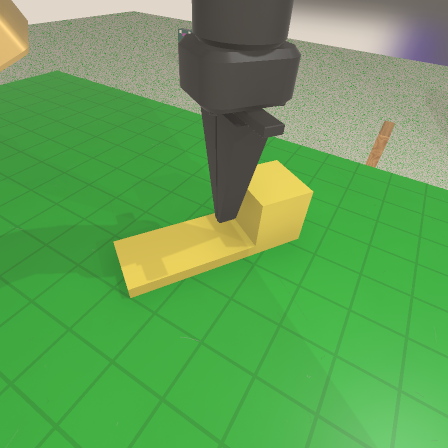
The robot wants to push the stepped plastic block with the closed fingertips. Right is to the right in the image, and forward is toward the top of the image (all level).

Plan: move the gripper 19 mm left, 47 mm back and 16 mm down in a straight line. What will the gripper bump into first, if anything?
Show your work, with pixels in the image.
Path of the gripper's tip: [225, 218] to [199, 276]
Height above the table: 30 mm to 14 mm
Nothing is in the way.
Answer: Nothing
